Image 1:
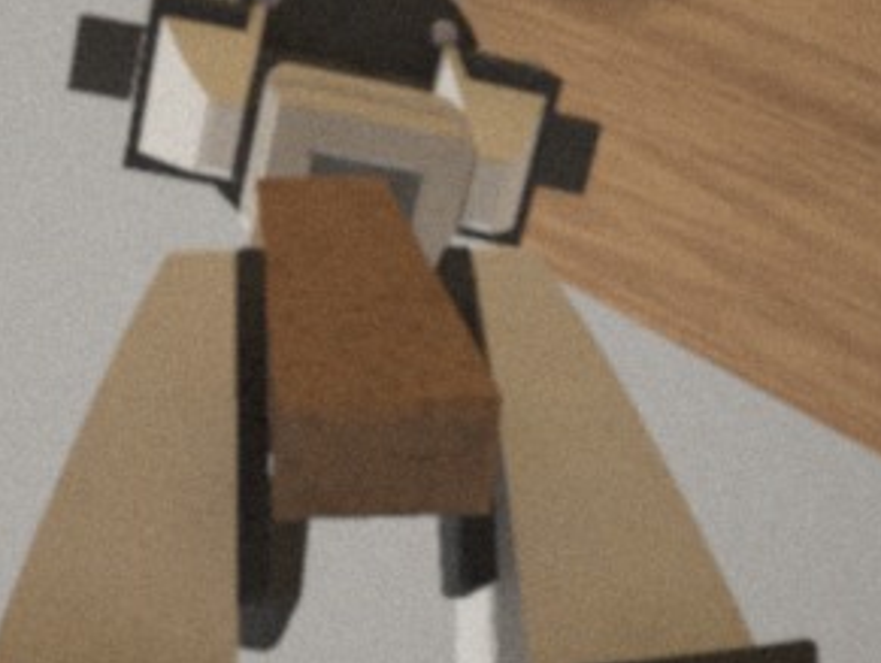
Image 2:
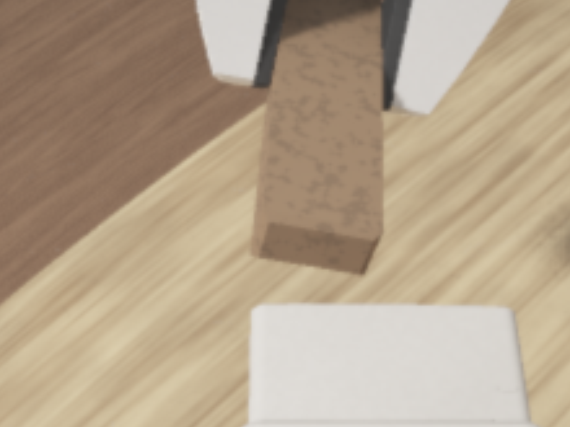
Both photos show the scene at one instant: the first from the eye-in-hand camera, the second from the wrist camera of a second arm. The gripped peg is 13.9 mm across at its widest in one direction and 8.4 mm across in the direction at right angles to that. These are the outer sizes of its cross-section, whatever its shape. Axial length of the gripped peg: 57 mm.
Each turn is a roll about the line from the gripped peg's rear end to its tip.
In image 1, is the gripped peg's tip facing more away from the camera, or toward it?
Away
